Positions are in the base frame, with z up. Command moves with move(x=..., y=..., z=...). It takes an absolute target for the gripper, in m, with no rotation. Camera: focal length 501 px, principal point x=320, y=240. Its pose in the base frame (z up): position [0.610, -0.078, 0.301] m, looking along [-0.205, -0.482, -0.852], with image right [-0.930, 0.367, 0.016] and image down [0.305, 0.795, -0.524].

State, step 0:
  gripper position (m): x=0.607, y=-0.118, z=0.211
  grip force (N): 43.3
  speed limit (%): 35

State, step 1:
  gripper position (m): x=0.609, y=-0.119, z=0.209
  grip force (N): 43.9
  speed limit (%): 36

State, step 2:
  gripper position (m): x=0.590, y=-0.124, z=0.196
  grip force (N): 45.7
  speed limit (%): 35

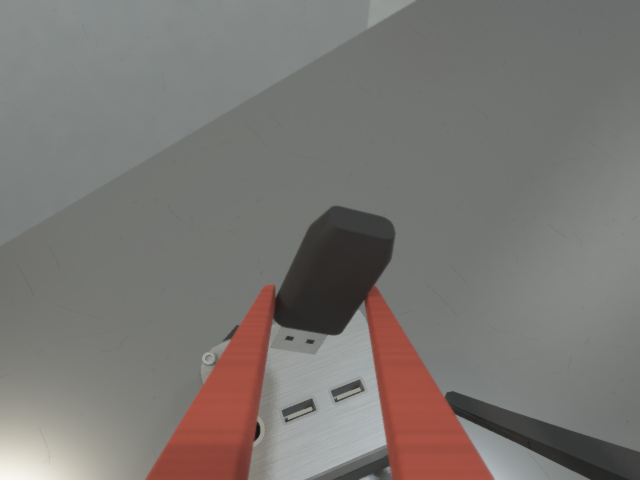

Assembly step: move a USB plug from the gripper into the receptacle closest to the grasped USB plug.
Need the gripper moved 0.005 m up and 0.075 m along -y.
move(x=0.590, y=-0.199, z=0.201)
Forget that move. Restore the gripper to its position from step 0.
move(x=0.607, y=-0.118, z=0.211)
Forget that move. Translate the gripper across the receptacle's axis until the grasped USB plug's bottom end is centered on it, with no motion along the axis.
move(x=0.590, y=-0.123, z=0.196)
